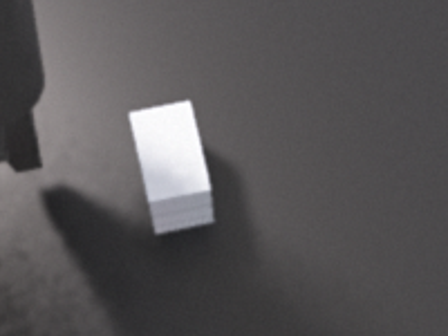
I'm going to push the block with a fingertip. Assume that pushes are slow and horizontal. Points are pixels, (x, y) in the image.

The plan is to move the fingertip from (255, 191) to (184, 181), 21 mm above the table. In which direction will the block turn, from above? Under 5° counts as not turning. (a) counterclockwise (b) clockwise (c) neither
b
